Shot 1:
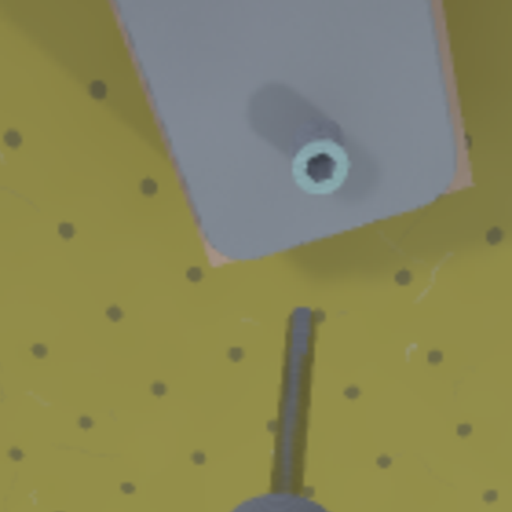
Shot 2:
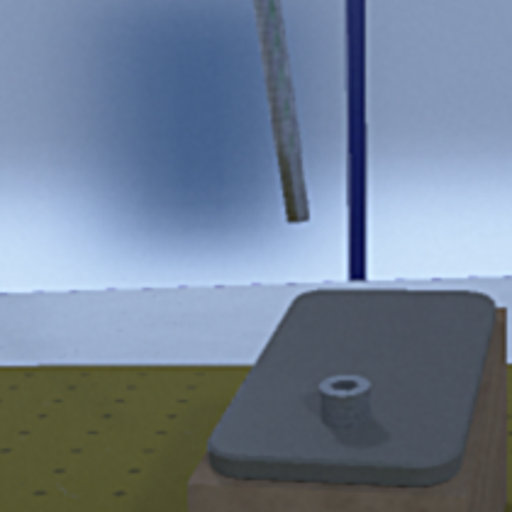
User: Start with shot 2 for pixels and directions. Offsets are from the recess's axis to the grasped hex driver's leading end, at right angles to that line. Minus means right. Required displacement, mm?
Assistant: -5.5 mm
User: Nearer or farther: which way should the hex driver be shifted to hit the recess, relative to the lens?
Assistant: Farther
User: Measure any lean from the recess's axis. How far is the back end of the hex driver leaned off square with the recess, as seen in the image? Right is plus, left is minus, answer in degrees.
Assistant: -5°
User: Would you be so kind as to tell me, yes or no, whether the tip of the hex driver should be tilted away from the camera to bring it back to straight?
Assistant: Yes
